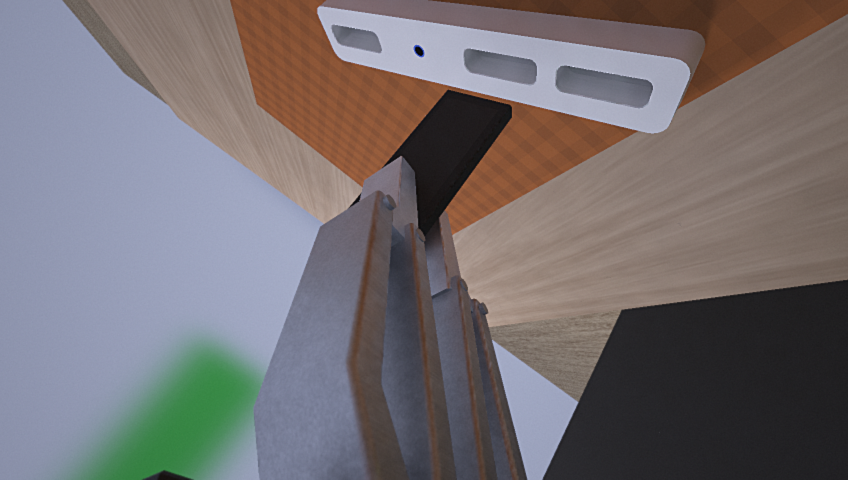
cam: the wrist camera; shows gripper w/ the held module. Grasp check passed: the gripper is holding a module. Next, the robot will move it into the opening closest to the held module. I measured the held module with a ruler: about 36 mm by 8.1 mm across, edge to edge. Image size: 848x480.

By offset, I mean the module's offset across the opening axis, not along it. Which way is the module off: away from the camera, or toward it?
toward
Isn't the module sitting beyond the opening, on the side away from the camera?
No
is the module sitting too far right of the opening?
yes
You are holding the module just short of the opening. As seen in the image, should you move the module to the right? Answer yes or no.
No
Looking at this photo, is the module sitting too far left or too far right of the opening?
It's sitting too far right.
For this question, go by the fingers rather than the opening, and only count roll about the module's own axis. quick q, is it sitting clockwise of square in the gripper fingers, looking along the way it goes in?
yes
